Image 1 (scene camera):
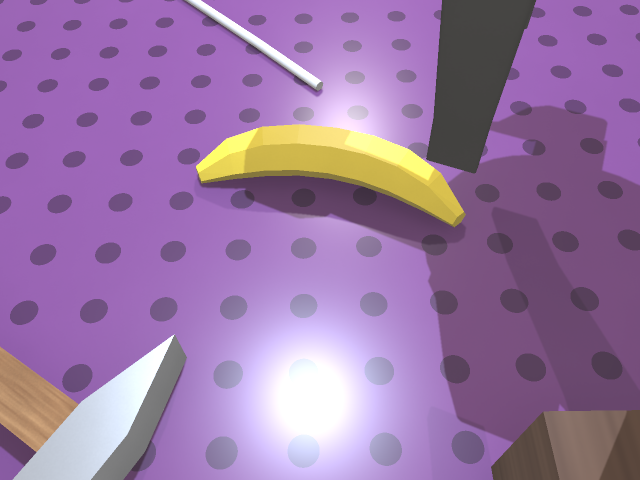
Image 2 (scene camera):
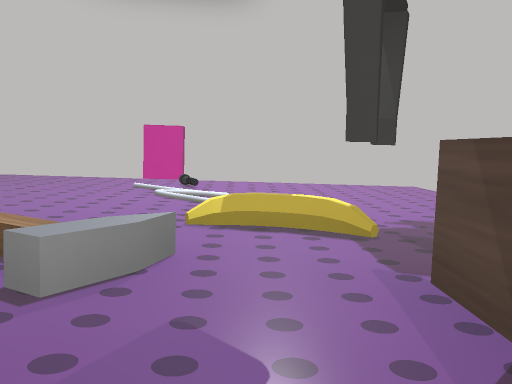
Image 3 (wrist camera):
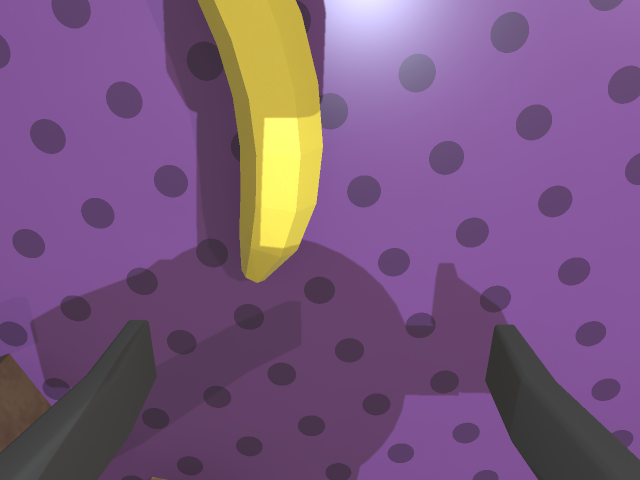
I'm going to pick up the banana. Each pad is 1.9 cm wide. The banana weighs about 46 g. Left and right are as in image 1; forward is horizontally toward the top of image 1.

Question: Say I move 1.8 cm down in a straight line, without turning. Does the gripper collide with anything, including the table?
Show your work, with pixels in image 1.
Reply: Path of the gripper's tip: (482, 84) to (473, 116)
Height above the table: 6.2 cm to 4.4 cm
Nothing is in the way.
Answer: No.
